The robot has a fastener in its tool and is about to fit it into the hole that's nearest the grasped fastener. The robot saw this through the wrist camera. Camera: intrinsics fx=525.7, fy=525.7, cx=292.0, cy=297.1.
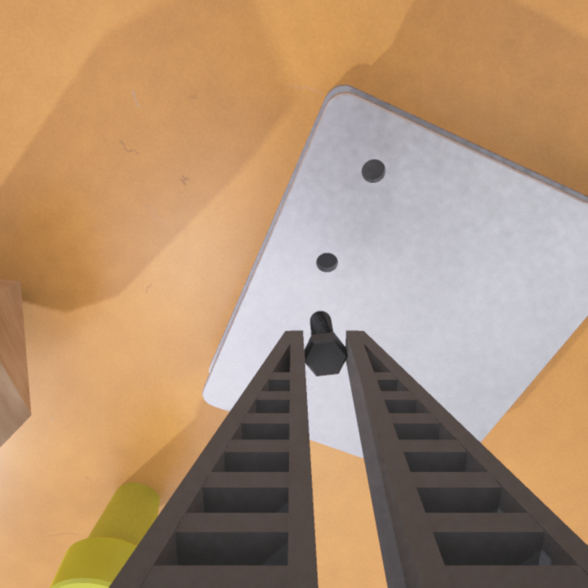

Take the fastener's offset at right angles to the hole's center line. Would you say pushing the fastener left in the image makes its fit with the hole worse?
Yes
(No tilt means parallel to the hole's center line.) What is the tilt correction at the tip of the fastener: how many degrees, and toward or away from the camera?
10° toward the camera
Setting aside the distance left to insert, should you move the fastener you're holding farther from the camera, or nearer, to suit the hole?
Nearer
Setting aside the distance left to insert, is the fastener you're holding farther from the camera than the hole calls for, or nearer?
Farther
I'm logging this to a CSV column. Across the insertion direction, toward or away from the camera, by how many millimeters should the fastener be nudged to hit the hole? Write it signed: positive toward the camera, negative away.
3.4
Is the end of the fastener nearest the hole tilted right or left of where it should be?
left
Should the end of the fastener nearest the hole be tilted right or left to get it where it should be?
right
